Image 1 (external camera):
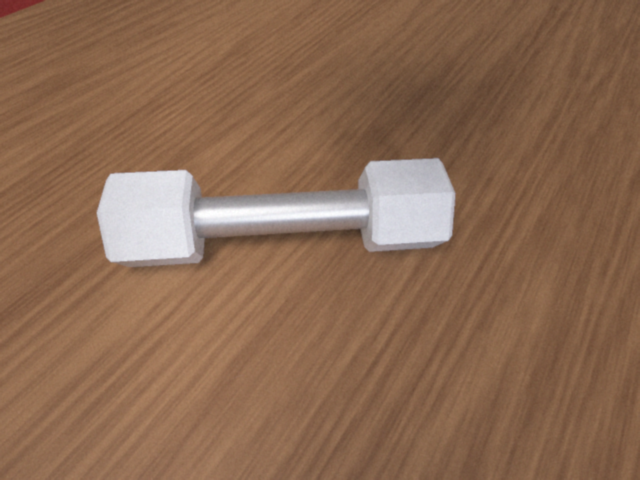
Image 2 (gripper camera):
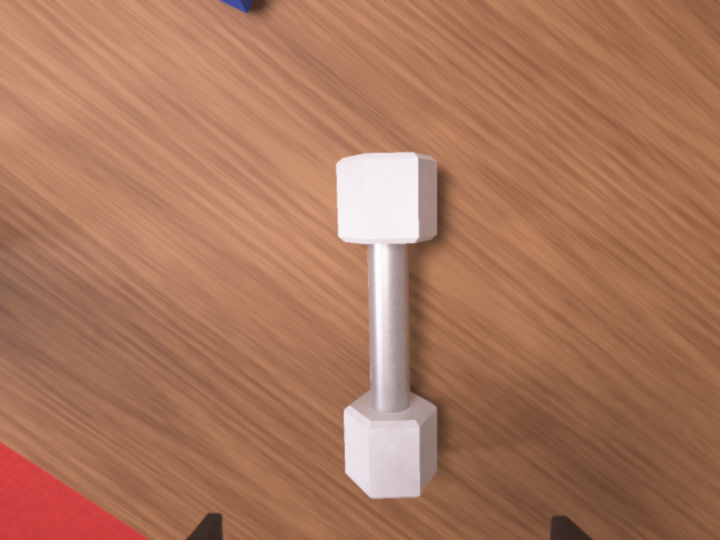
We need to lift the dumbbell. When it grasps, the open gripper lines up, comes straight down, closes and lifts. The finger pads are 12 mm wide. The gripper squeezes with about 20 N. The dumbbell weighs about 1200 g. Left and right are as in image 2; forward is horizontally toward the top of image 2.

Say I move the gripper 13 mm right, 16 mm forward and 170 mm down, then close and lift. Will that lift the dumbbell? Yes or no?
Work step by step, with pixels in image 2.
Open fingertips: [319, 316] and [457, 317]
Their height above the table: 11 mm
Way in: clear.
The fingers overlap it by 26 mm from their tips.
Width at the pads: 24 mm
Once gripped, the pads press on it head-on.
Weight: about 1200 g
Center of mass: [389, 324], 1 mm horizontally from the middle of where it's gripped
The pads can hold that.
Answer: Yes
